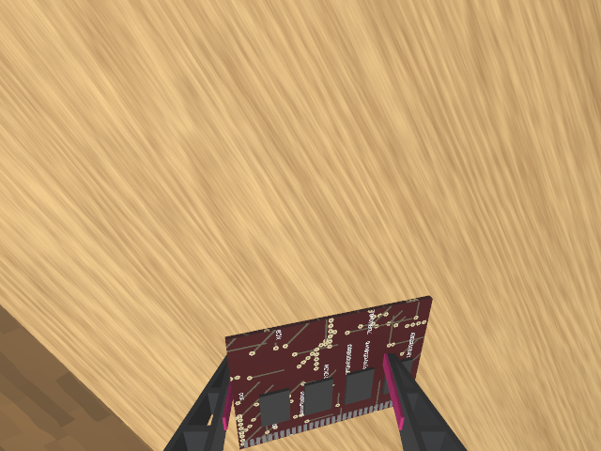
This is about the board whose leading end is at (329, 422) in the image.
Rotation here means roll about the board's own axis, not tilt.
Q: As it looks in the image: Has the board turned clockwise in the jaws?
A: no
